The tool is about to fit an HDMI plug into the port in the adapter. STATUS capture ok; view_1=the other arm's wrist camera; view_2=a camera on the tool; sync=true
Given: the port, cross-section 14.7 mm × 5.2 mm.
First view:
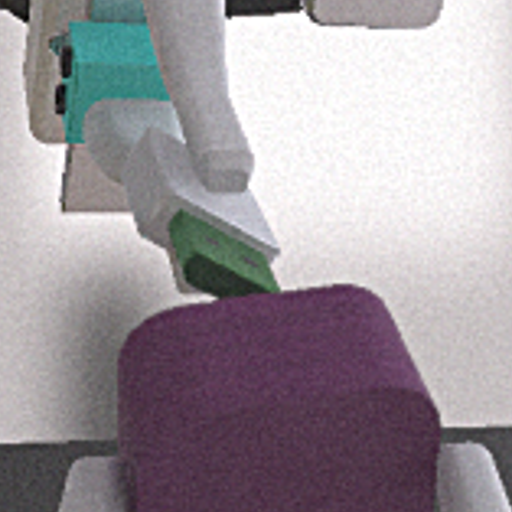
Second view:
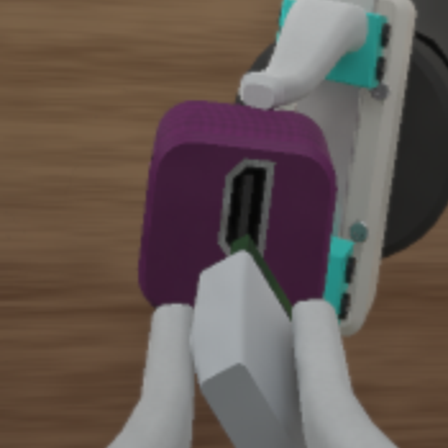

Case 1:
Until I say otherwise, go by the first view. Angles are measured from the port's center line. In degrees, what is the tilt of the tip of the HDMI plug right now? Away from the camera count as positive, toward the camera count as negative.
-3°
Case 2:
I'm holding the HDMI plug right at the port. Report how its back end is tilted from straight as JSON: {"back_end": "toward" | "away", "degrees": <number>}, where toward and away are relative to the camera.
{"back_end": "away", "degrees": 3}
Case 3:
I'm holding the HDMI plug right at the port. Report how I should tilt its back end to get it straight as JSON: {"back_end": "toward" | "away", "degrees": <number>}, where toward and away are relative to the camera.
{"back_end": "toward", "degrees": 3}
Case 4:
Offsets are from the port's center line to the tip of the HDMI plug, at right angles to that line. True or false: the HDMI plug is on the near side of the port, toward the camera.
True
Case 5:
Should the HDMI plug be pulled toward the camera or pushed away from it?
pushed
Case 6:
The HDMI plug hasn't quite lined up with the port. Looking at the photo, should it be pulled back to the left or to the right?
It should be pulled back to the right.
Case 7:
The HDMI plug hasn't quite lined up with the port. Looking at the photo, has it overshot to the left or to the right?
It has overshot to the left.
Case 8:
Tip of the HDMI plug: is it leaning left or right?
Right.
